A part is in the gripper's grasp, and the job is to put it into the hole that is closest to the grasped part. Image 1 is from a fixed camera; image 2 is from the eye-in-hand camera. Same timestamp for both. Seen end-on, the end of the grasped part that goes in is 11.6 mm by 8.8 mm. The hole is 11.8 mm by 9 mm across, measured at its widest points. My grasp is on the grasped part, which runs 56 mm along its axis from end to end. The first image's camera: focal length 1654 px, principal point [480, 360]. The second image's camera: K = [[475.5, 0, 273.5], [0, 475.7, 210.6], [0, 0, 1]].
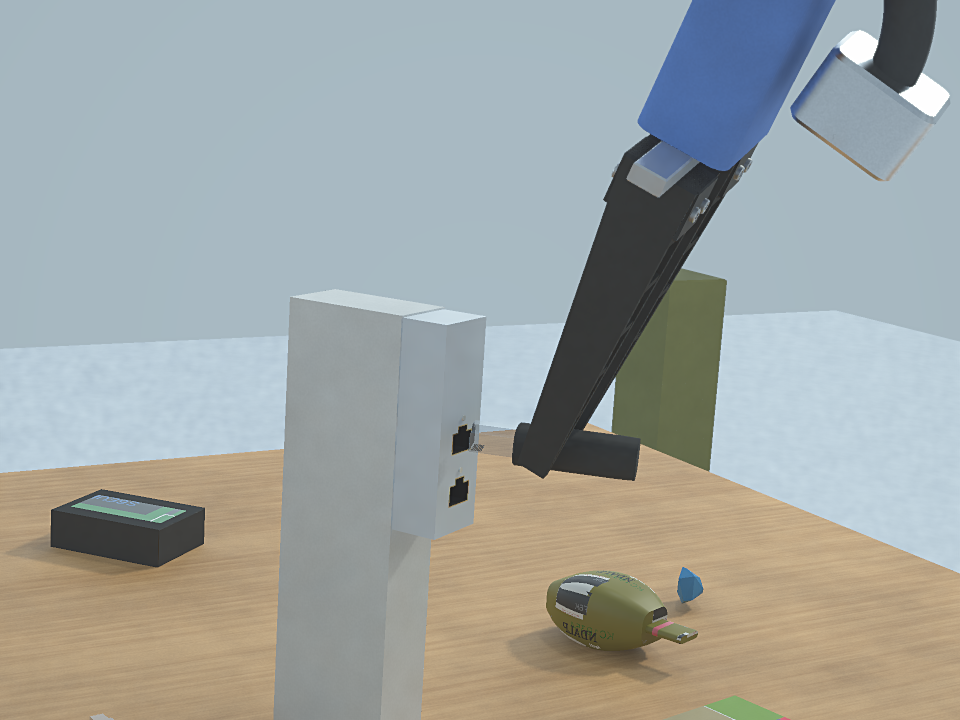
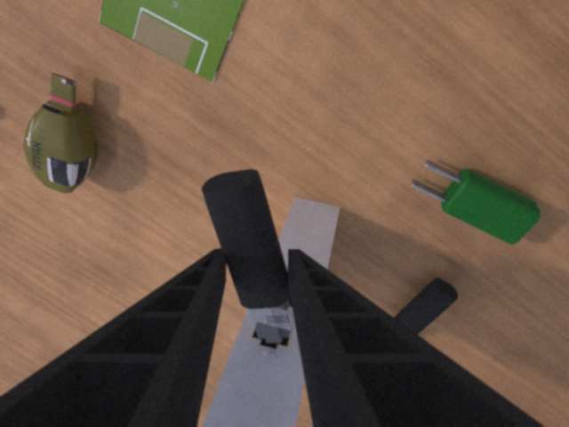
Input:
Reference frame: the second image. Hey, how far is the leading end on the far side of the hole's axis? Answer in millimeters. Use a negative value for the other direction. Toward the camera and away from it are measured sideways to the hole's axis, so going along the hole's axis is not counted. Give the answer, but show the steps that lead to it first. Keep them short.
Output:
The second image: leading end at [277, 331], hole at [271, 334]
The first image: leading end at [472, 437], hole at [461, 441]
Let g be the gap along the axis, d the offset away from the second image's camera, and s the offset to the right in the second image
s ≈ 1.6 mm
In the second image it looks 1.2 mm out along the axis: 0.67 g + 0.75 d - 0.01 s = 1.2
In the first image it looks -2.2 mm across the axis (down is positive): 0.93 d + 0.36 s = -2.2
Solving: g = 5.2 mm, d = -3.0 mm
Final answer: -3.0

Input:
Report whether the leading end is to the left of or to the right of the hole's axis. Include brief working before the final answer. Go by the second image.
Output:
Leading end at [277, 331], hole at [271, 334]
Gap along the axis ≈ 5.1 mm
Pushed straight in, it lands at [275, 341]
Its miss has a component of 4.8 px to the right
Scale that way ≈ 2.94 px/mm
Offset = 4.8 / 2.94 = 1.6 mm
Final answer: Right

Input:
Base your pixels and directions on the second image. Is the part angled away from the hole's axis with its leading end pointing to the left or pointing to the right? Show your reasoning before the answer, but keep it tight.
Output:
Leading end at [277, 331]
50 mm back along its center line: [236, 199]
If it were straight, that would be at [301, 206]
The difference has a component of 66.2 px to the left
At about 3.58 px/mm, that's 66.2 / 3.58 = 18.5 mm
Its rear end leans asin(18.5 / 50) = 22° that way, so its leading end points to the right
Final answer: Right

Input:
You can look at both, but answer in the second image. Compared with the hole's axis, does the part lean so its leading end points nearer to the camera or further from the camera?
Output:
Nearer

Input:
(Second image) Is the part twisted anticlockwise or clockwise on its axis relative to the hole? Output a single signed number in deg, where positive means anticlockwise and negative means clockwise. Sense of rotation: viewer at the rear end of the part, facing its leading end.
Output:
2
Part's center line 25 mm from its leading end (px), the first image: [545, 447]
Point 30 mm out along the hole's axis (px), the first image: [538, 458]
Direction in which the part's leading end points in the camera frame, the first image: [-0.98, -0.12, 0.14]
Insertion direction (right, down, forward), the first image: [-0.85, -0.15, 0.50]
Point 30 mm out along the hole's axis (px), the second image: [283, 267]
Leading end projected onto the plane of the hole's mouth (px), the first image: [459, 434]

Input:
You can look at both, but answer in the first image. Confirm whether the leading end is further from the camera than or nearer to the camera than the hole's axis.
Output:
Nearer

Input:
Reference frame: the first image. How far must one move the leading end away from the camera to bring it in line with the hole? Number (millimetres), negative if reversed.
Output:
2.6
